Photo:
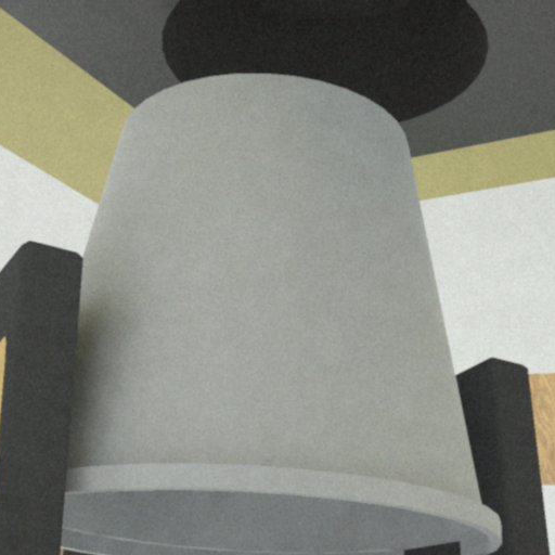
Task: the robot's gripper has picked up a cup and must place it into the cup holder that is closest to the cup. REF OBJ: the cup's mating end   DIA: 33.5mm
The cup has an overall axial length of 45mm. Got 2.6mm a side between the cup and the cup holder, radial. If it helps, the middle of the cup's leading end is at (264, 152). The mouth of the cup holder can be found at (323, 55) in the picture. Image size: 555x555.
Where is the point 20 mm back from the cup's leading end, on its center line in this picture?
(256, 312)
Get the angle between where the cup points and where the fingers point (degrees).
6 degrees
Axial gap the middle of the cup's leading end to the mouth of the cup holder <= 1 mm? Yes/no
no
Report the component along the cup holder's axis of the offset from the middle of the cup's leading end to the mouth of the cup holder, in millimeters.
13 mm
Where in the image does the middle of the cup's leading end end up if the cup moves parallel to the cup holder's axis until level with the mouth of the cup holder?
(269, 57)
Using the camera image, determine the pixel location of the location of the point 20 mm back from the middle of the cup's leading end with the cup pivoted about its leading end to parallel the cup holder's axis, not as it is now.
(255, 314)
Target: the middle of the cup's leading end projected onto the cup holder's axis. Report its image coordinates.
(319, 150)
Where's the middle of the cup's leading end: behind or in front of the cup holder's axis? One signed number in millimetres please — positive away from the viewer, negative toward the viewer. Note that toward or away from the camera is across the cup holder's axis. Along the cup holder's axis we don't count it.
1
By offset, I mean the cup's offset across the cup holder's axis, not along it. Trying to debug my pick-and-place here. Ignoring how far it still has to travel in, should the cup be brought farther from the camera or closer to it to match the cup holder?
Closer
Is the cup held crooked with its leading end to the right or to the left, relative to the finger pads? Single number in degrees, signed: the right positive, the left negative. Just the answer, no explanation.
0
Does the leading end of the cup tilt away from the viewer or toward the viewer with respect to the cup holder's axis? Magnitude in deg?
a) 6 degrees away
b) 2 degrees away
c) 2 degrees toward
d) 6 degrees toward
b
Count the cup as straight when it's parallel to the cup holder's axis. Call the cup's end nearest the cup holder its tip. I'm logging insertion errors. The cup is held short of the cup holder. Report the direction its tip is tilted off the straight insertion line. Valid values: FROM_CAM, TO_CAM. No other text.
FROM_CAM
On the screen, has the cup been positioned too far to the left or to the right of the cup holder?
It has been positioned too far to the left.
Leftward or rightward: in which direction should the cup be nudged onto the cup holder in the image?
Rightward
